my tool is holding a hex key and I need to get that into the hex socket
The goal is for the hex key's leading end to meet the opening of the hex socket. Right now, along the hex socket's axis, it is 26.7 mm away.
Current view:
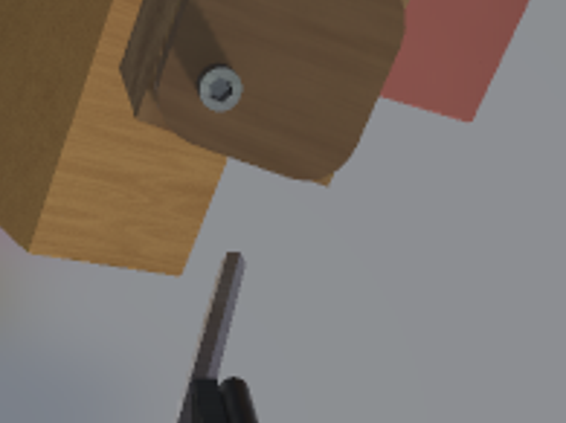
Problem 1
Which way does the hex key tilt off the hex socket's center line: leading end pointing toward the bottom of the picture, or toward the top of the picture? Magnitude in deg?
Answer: up, 1 degree
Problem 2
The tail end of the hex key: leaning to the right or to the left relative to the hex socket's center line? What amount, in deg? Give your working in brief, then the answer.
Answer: Leading end at (233, 261)
50 mm back along its center line: (193, 409)
If it were straight, that would be at (297, 404)
The difference has a component of 102.4 px to the left
At about 9.23 px/mm, that's 102.4 / 9.23 = 11.1 mm
Its tail end leans asin(11.1 / 50) = 13° that way, so its leading end points to the right
Final answer: left, 13 degrees
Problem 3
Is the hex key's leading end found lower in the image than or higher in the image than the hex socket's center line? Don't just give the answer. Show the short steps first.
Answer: Leading end at (233, 261), hex socket at (220, 89)
Gap along the axis ≈ 26.7 mm
Pushed straight in, it lands at (210, 210)
Its miss has a component of 121.1 px toward the bottom of the picture
Scale that way ≈ 6.33 px/mm
Offset = 121.1 / 6.33 = 19.1 mm
Final answer: lower
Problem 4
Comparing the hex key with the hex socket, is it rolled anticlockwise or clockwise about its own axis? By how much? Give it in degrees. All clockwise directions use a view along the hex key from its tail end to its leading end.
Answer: Unclear from this view: probably between 0 degrees and 30 degrees anticlockwise. I'd look again from closer, or from another side.
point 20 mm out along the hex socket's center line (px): (239, 116)
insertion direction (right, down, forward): [-0.05, -0.45, 0.89]
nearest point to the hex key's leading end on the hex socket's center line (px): (246, 126)
